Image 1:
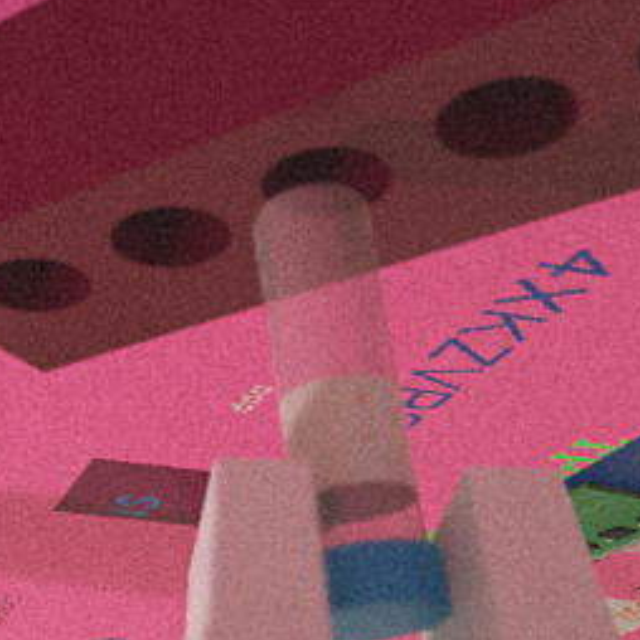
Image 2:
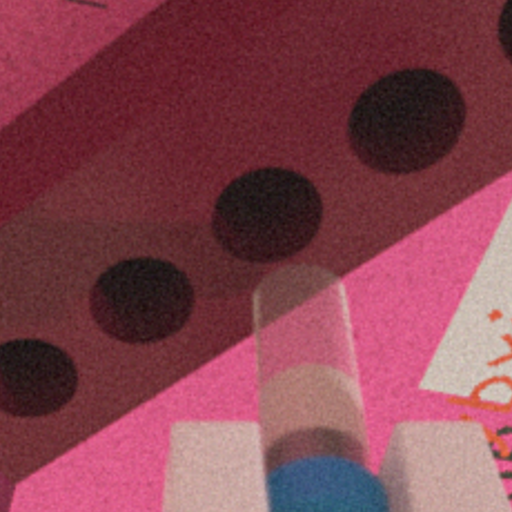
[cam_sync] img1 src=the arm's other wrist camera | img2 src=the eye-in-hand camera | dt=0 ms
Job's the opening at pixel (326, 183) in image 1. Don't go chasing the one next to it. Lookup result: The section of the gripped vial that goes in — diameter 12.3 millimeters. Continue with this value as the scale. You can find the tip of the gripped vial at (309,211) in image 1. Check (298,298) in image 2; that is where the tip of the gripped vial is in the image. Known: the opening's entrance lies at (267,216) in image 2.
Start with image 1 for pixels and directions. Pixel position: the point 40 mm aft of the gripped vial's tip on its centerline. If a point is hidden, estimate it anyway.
(365,562)

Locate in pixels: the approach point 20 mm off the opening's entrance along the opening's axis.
(335,337)

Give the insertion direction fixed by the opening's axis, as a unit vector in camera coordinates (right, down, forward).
[0.01, -0.92, 0.39]

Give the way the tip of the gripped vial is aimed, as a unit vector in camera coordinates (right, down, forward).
[-0.08, -0.91, 0.40]

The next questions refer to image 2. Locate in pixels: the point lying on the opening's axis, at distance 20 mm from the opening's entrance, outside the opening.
(287,299)

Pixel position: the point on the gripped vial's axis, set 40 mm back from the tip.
(319,505)

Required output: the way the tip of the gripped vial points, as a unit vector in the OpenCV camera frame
[0.09, -0.62, 0.78]

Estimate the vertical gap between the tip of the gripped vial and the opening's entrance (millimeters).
8.6 mm

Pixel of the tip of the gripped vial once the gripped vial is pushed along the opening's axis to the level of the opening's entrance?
(289,263)

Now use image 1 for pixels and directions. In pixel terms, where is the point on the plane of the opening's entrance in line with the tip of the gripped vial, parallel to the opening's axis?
(305,145)

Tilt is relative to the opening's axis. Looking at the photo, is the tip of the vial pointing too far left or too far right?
It's pointing too far left.

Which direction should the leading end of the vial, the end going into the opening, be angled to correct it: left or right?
right

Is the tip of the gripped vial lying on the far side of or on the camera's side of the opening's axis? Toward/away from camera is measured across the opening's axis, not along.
Camera's side

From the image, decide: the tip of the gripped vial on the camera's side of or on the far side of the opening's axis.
Camera's side
